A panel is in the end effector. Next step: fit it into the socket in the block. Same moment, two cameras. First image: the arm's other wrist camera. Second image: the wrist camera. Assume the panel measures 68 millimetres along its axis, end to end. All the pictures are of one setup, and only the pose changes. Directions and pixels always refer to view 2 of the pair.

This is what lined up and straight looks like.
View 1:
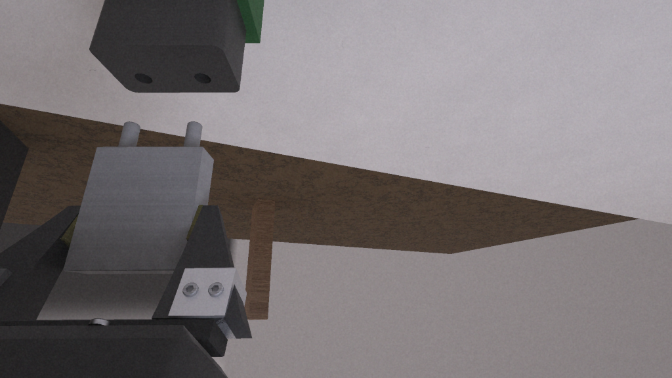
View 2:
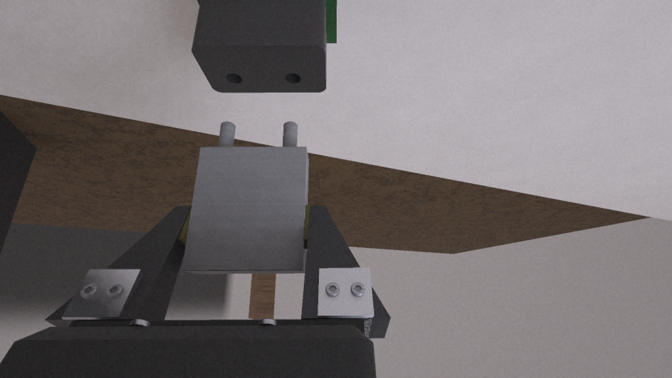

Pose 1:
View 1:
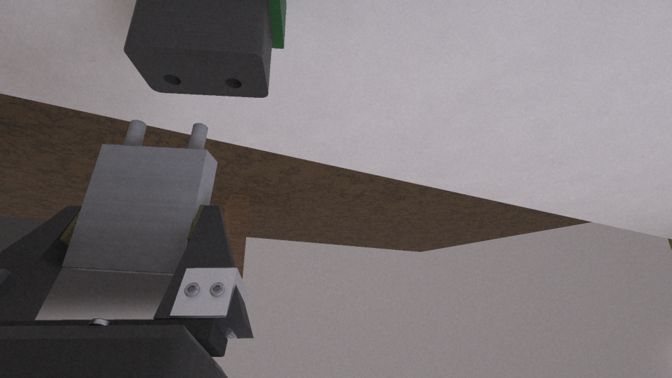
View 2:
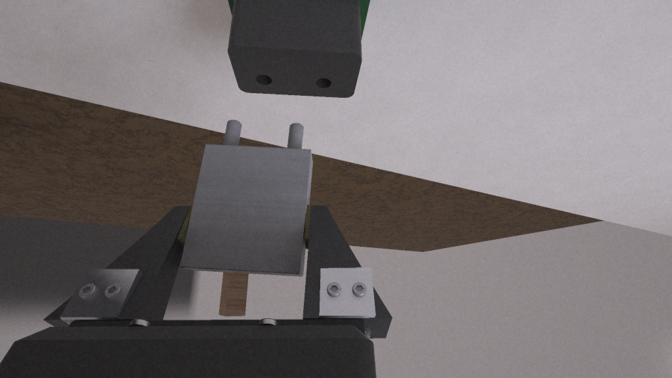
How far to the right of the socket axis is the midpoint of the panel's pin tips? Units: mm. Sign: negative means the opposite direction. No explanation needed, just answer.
-12.1
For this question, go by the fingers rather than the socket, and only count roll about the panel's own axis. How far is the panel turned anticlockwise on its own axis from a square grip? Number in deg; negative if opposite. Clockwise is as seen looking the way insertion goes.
0
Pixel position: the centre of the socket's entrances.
(294, 81)

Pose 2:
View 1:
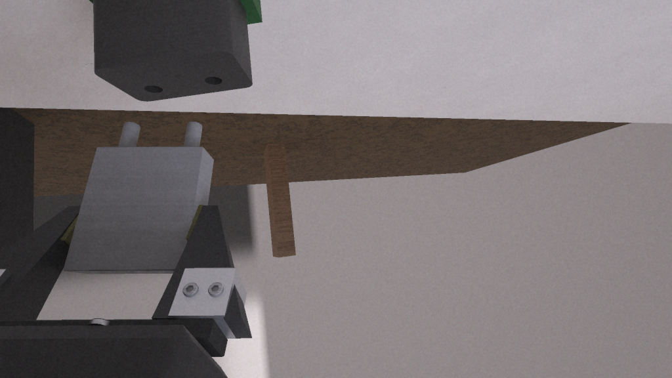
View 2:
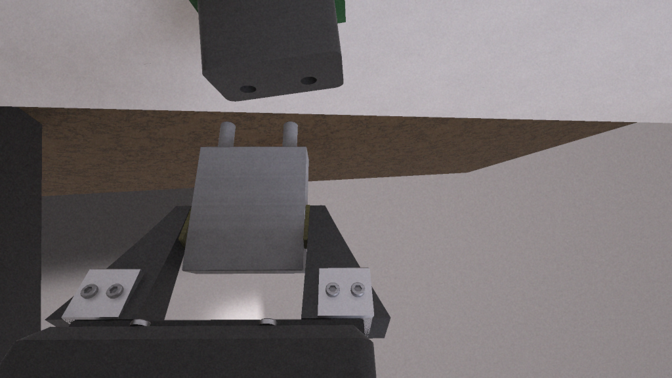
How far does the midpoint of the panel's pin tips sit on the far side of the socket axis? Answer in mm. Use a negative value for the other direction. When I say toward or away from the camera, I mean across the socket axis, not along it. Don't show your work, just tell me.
3.0
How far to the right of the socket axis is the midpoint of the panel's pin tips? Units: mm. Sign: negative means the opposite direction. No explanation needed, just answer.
-10.4
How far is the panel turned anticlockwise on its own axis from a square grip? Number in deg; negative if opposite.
0
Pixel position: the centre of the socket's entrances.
(278, 85)

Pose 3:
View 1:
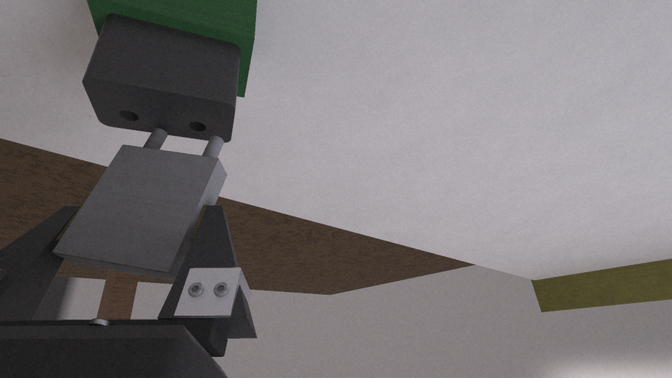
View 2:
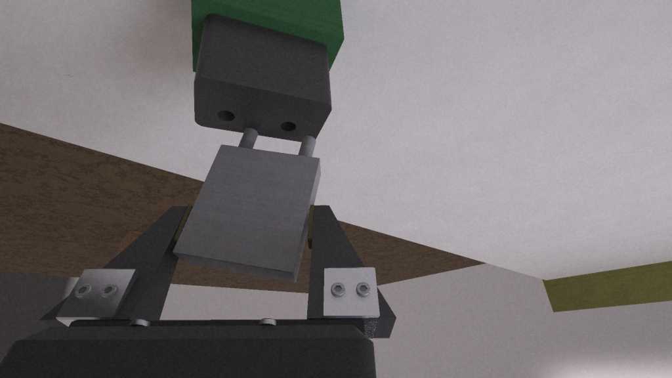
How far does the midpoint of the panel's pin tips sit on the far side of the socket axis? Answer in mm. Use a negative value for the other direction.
4.4
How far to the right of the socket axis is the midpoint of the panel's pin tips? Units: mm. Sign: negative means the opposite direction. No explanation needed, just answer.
10.8
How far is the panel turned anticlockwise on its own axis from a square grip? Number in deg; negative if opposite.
0
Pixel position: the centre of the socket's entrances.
(258, 121)

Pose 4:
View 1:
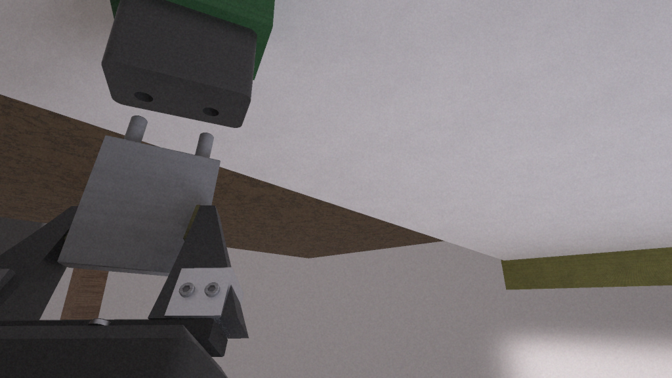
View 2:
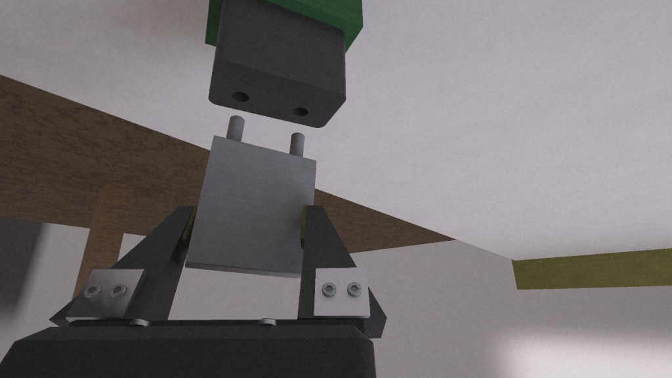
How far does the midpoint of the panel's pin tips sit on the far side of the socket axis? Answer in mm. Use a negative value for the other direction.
2.4
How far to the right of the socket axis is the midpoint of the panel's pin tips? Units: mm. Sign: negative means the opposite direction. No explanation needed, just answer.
-0.5
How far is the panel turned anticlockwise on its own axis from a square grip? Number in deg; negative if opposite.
-24
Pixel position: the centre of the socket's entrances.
(271, 104)

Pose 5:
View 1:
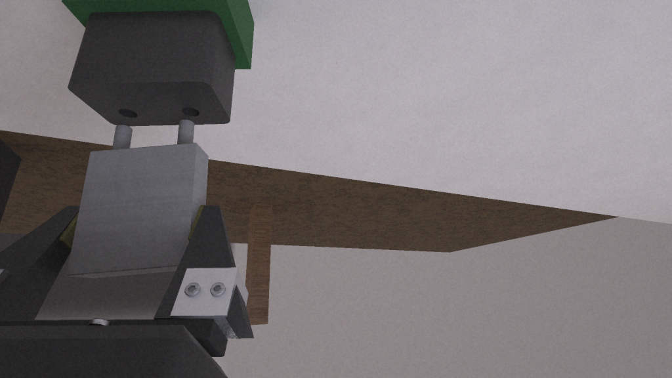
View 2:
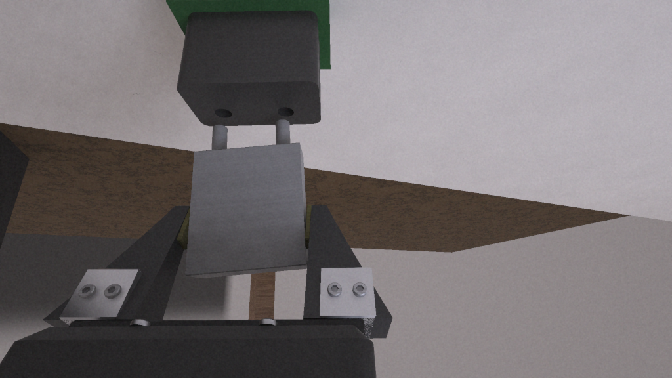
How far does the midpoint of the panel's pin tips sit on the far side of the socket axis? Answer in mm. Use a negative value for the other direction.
1.8
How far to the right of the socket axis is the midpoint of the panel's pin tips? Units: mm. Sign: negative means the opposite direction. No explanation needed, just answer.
-1.1
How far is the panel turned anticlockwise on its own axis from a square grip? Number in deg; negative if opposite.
1
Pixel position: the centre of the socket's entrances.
(254, 112)
